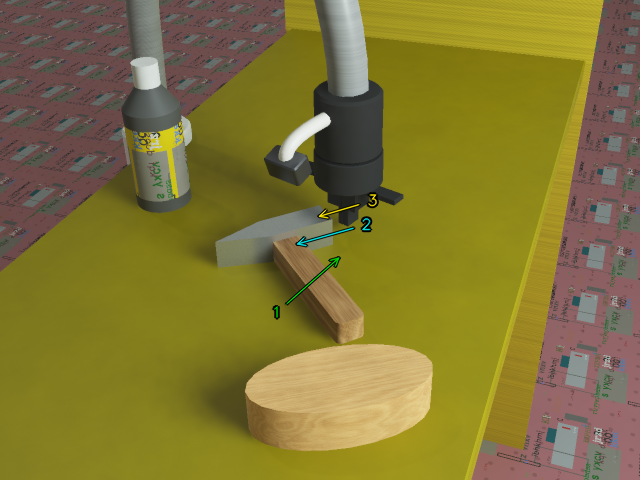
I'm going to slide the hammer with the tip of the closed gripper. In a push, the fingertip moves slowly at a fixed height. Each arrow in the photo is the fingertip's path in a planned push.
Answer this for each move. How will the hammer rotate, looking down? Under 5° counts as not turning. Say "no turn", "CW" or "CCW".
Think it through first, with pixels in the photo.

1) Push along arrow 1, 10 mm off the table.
Center of mass: (285, 239)
Path: (286, 303) to (338, 258)
Looking along the push, its line passes 60 mm right of the center of mass.
Pushing on the right turns it counterclockwise.
Answer: CCW
